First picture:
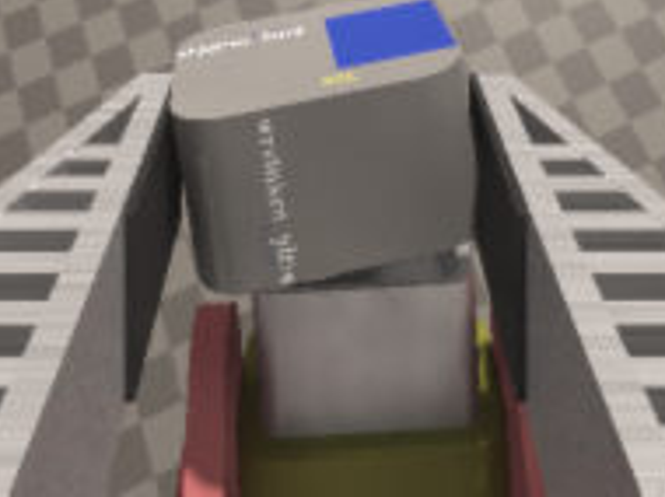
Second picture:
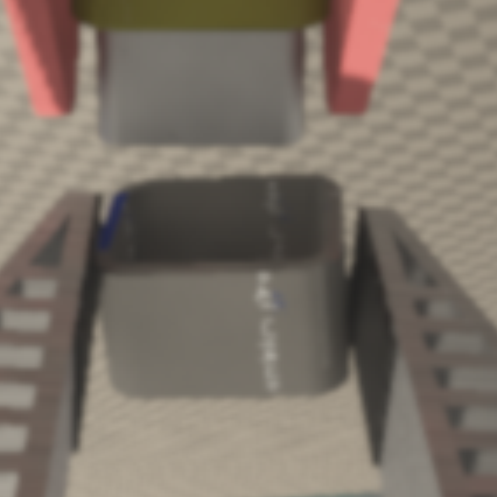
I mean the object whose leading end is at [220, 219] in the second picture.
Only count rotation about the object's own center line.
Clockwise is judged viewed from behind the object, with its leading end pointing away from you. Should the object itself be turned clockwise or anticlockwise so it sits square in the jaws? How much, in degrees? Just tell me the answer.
clockwise, 6°
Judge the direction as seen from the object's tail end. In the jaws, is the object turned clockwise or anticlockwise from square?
anticlockwise
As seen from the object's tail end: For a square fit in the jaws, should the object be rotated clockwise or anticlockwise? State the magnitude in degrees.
clockwise, 6°
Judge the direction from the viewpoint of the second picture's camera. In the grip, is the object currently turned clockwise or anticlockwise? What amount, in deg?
clockwise, 6°
